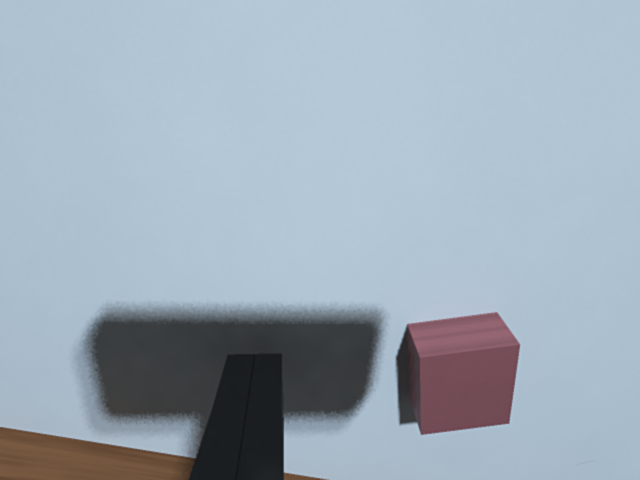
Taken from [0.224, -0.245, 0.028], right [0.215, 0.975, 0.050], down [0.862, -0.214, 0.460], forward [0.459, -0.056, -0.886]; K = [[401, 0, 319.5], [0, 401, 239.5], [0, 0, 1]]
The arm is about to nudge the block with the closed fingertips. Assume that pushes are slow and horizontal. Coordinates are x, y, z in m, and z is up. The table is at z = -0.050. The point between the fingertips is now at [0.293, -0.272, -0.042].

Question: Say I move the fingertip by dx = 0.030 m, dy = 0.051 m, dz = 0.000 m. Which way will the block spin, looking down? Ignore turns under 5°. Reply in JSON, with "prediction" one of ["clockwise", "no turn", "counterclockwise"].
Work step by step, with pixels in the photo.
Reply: The push goes from [257, 377] to [475, 420].
In the photo, it goes mostly right.
The center of mass is at [458, 374]. Projected to the push's height, it's at [461, 379].
The push's line passes below the center of mass.
Pushing right, below the center of mass, turns it counterclockwise.
Answer: {"prediction": "counterclockwise"}
